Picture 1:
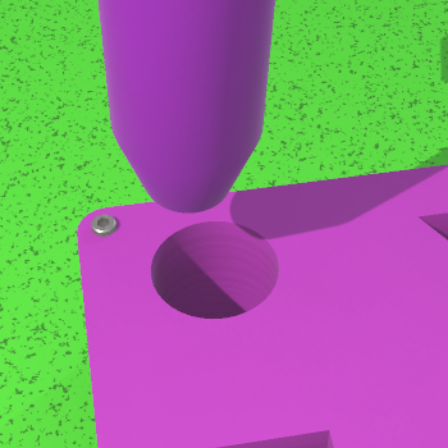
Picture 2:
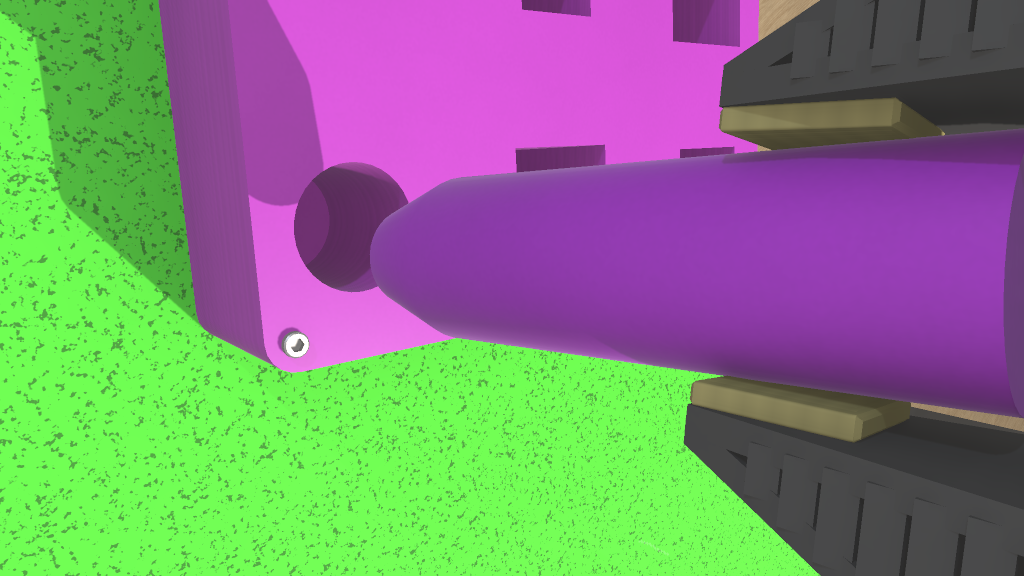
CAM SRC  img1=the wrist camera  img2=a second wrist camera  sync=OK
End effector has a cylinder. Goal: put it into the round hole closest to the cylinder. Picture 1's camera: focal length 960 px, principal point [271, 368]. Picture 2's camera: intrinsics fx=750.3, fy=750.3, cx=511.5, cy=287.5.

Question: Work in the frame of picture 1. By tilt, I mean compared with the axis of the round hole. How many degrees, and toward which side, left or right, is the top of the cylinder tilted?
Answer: 3 degrees, right
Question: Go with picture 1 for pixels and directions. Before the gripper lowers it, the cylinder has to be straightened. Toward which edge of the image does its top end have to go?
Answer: Left
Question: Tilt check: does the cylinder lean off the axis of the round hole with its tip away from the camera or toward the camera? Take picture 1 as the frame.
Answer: Away
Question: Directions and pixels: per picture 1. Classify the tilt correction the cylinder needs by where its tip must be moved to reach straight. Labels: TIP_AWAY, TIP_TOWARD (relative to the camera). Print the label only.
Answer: TIP_TOWARD
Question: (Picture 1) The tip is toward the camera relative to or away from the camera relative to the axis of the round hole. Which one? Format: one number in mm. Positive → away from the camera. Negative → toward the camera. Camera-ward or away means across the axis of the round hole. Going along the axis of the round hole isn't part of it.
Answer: 1.7
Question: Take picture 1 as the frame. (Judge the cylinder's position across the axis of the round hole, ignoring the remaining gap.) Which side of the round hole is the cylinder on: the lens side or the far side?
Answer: the far side
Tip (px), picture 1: [187, 177]
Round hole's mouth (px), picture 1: [214, 268]
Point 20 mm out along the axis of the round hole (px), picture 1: [210, 194]
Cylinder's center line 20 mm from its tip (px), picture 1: [187, 95]
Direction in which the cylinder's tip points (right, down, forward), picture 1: [-0.07, 0.47, 0.88]
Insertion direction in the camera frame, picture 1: [-0.01, 0.57, 0.82]
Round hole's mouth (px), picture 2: [356, 227]
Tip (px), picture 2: [409, 256]
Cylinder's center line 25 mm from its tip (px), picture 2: [515, 259]
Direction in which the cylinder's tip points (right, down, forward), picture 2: [-0.71, -0.05, 0.70]
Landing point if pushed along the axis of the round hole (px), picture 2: [348, 247]
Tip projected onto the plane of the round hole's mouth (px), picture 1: [194, 262]
